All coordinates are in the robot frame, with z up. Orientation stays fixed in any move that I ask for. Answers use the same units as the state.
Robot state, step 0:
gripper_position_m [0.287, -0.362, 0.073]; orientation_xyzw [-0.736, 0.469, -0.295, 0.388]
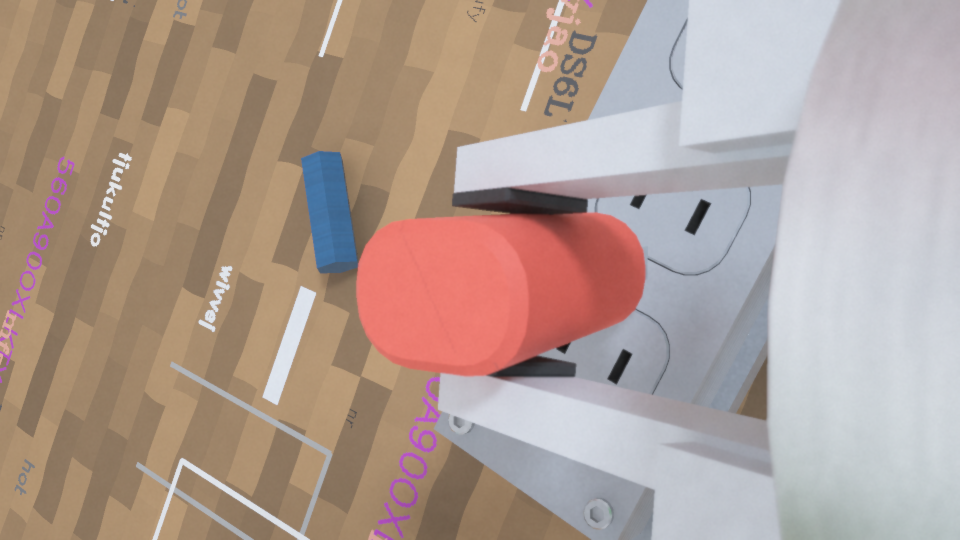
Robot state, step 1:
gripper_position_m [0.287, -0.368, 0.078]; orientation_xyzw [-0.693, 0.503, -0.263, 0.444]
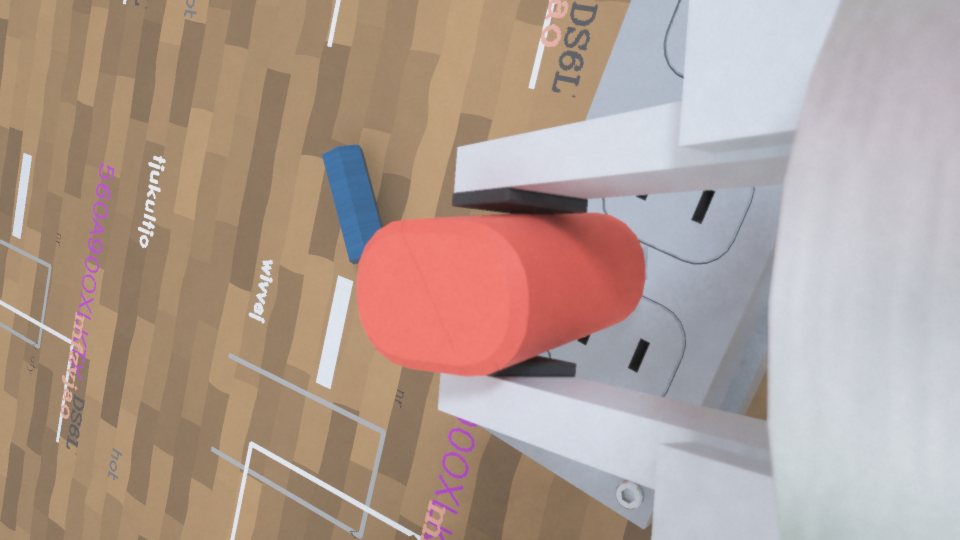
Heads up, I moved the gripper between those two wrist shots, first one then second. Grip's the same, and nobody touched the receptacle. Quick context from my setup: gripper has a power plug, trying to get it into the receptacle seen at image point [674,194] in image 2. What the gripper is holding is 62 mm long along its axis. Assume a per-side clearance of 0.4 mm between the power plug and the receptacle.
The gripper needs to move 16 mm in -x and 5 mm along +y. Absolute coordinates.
[0.271, -0.363, 0.078]
